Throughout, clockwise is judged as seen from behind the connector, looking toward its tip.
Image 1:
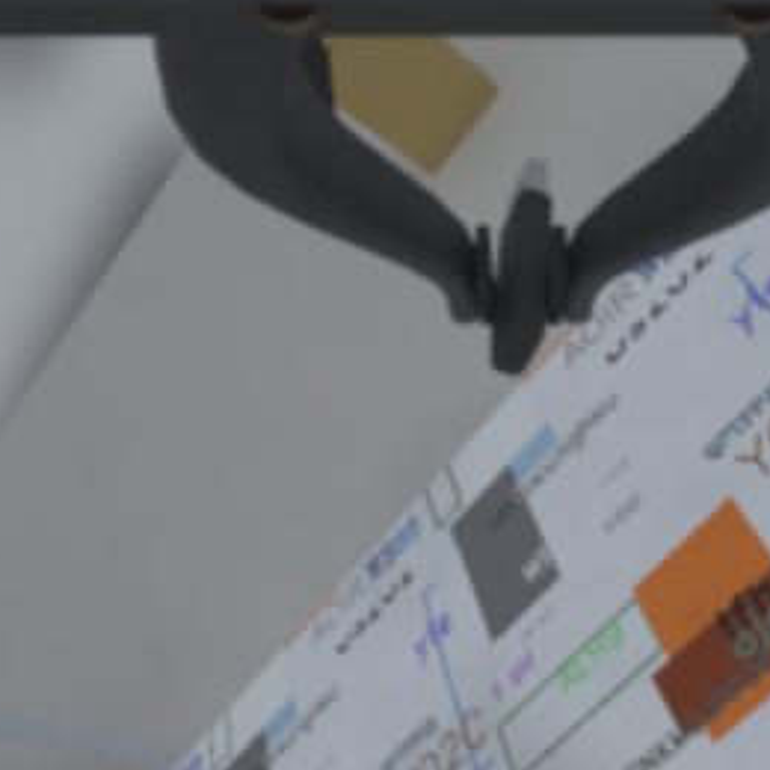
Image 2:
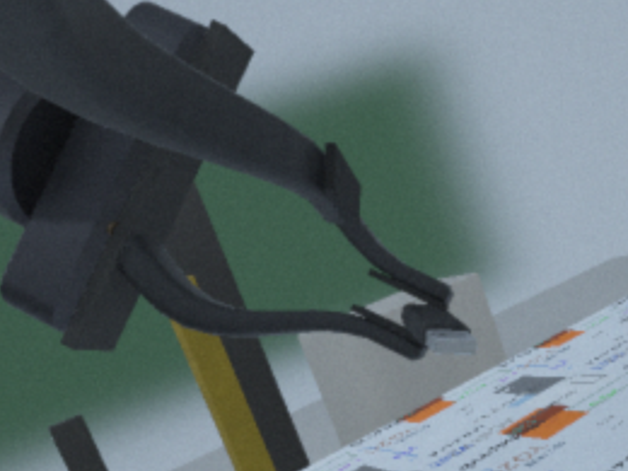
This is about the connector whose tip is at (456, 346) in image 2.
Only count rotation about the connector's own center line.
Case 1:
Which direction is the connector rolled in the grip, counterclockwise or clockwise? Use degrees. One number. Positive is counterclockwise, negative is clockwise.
-21
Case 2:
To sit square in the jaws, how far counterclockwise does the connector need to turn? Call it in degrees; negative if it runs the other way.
21
